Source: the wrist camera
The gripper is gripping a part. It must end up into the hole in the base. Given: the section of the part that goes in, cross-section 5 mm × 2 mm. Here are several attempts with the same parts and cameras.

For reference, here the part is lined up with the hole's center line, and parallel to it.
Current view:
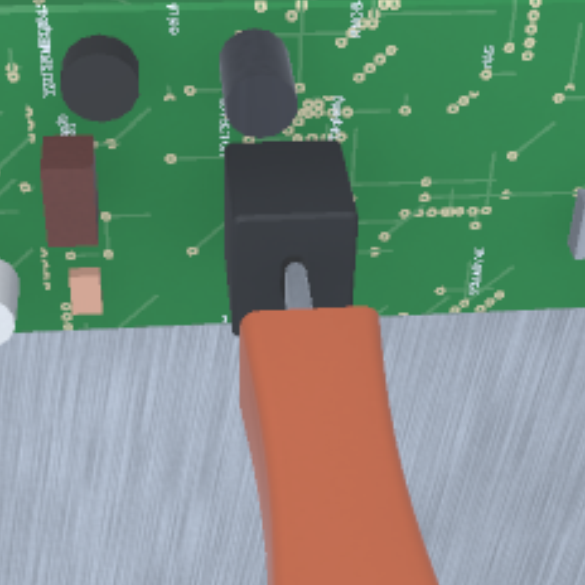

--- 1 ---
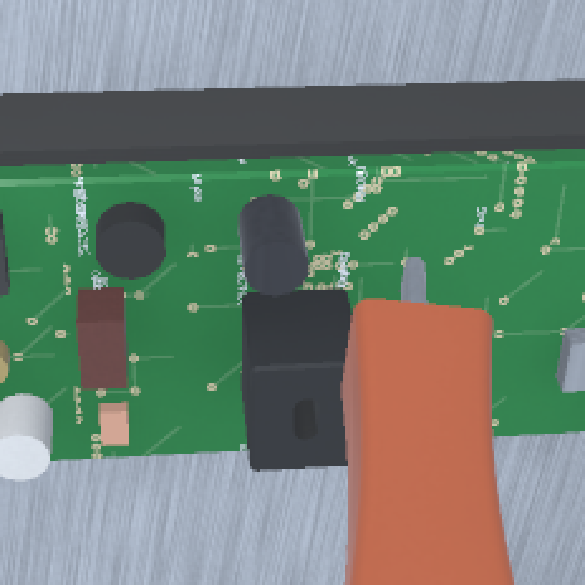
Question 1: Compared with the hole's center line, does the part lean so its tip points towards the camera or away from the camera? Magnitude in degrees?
towards, 1 deg

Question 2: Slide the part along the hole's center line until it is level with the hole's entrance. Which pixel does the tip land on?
(407, 257)

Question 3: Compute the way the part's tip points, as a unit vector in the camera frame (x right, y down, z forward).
[0.05, -0.60, 0.80]

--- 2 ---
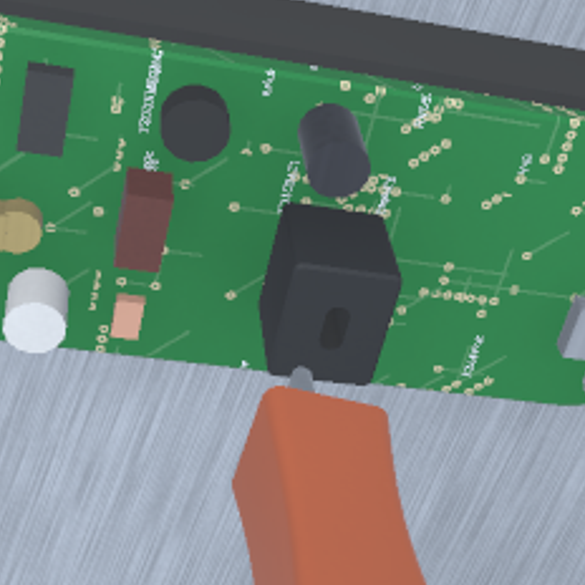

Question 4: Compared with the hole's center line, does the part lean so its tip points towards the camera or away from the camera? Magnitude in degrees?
away, 6 deg

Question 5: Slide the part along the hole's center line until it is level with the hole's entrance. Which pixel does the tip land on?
(287, 330)

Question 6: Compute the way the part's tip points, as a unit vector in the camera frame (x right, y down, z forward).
[-0.11, -0.42, 0.90]

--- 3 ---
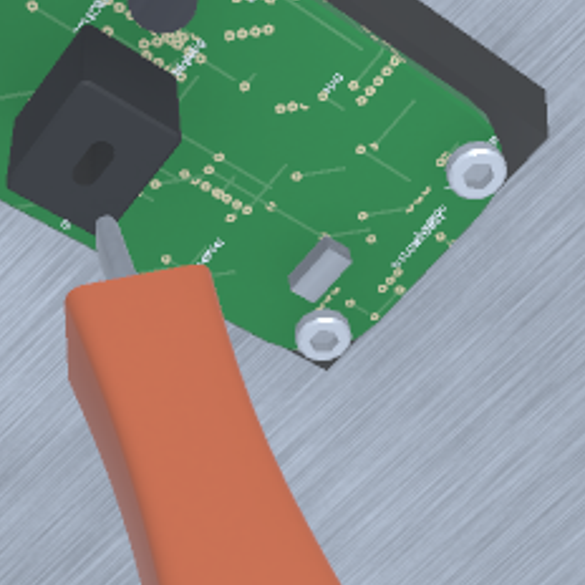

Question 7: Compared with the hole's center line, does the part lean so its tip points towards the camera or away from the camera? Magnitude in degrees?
towards, 9 deg

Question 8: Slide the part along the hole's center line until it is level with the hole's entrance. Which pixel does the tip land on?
(106, 149)

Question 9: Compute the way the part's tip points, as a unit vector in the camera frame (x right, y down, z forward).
[-0.34, -0.66, 0.67]

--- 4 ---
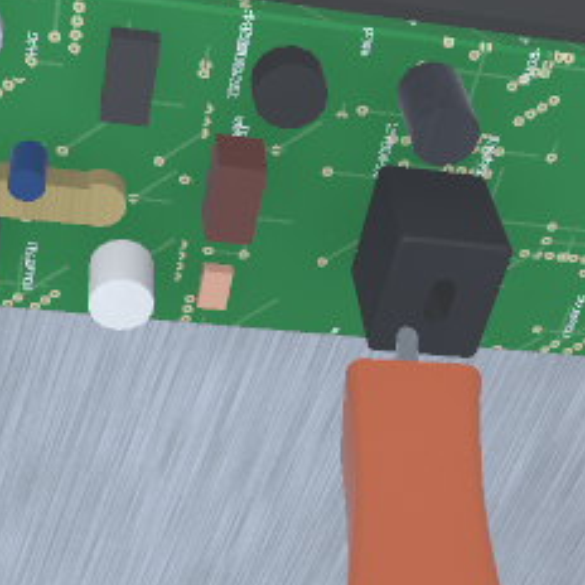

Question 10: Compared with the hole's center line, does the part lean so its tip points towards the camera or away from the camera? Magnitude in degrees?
away, 9 deg

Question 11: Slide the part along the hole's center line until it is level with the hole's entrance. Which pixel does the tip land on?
(399, 319)

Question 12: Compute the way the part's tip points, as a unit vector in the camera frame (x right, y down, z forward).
[0.04, -0.49, 0.87]

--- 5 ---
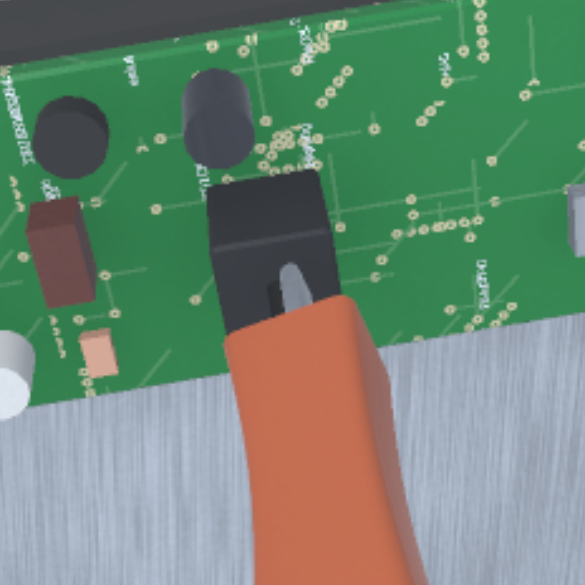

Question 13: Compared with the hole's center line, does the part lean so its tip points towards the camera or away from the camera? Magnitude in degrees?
towards, 7 deg

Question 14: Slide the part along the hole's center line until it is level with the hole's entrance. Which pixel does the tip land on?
(294, 277)

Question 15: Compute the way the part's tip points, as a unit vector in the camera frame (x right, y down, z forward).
[-0.11, -0.59, 0.80]

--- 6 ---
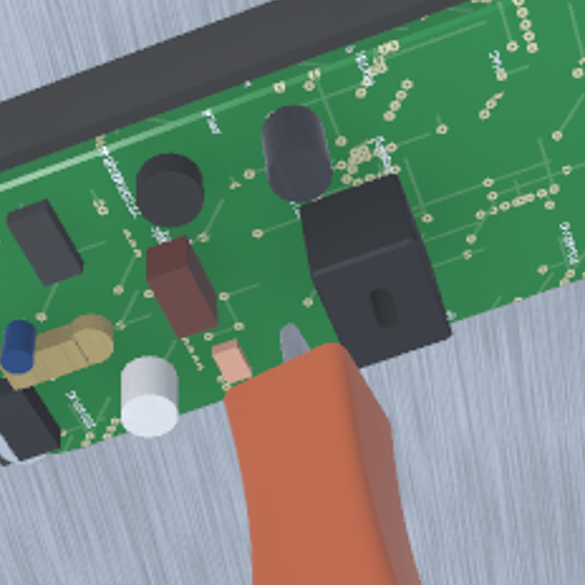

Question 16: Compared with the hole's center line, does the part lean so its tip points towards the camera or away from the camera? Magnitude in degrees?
away, 5 deg

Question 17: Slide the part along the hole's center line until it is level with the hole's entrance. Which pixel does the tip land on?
(286, 283)

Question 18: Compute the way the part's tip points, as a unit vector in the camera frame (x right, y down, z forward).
[-0.11, -0.49, 0.86]

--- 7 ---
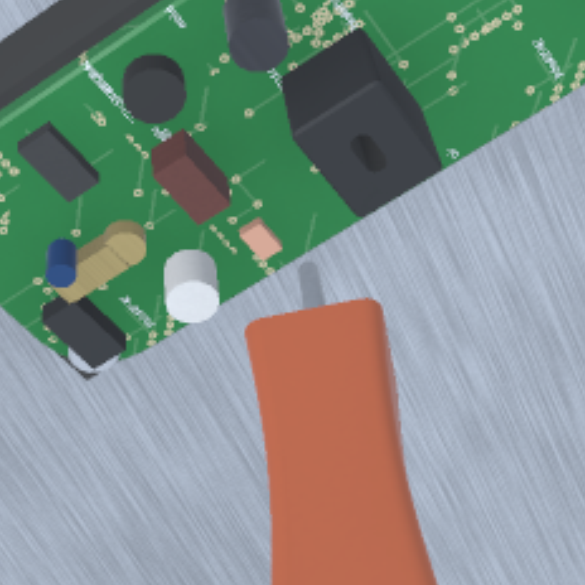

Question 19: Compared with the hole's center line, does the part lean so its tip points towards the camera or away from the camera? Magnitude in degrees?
0 deg

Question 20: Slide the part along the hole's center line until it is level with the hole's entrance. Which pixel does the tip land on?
(282, 139)

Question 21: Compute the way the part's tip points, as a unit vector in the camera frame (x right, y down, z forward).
[-0.09, -0.59, 0.80]
